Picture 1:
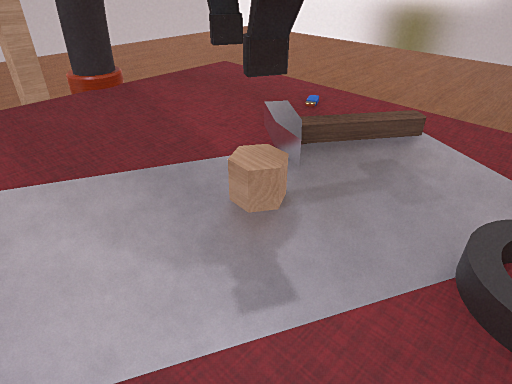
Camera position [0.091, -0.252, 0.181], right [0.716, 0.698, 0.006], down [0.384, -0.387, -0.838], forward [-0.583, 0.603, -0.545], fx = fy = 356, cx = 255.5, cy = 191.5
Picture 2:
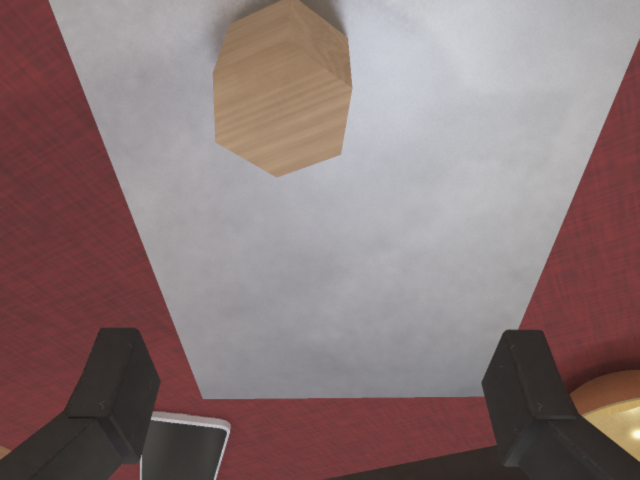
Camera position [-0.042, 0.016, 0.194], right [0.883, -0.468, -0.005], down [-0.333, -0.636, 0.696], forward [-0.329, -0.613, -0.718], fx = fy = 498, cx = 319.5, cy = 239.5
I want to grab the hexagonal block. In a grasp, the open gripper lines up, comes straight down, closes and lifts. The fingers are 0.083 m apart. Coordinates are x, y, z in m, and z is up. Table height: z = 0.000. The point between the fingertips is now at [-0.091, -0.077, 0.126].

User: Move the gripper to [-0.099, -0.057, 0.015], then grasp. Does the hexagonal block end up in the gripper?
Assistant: Yes
